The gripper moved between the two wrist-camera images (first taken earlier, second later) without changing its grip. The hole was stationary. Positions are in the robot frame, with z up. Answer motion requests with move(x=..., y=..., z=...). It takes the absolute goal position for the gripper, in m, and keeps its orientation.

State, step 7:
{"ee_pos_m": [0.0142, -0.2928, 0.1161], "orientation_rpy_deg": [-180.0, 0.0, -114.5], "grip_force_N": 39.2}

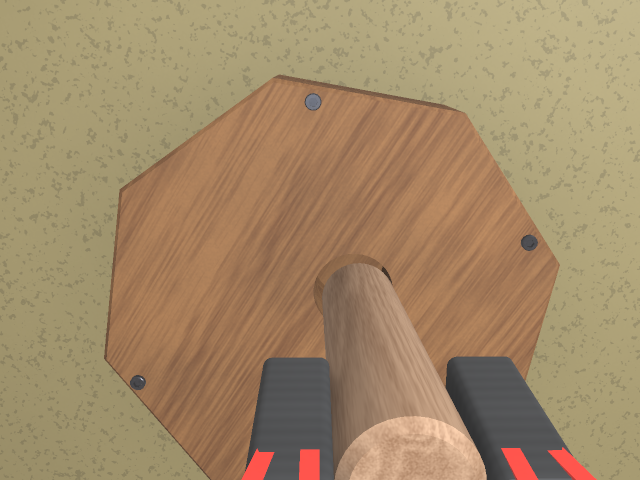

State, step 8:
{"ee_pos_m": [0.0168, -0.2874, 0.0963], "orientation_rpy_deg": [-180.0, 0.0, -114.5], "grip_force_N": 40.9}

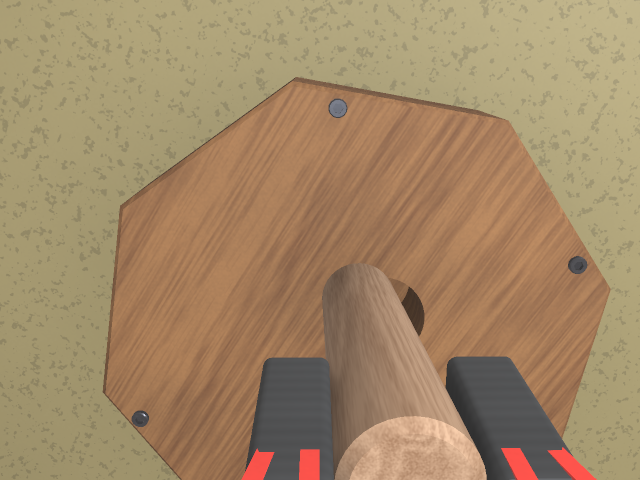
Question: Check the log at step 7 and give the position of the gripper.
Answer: [0.0142, -0.2928, 0.1161]
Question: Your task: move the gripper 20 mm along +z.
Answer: move(x=0.0168, y=-0.2874, z=0.1163)
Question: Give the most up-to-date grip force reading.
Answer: 40.9 N
